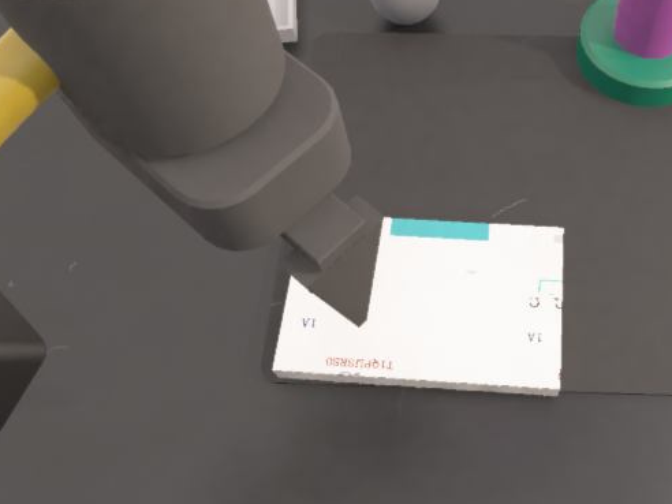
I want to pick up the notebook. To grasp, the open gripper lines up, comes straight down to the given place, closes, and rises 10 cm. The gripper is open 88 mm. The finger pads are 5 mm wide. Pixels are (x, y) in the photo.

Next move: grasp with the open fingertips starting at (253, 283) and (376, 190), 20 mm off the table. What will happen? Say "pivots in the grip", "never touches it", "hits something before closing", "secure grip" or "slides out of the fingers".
never touches it
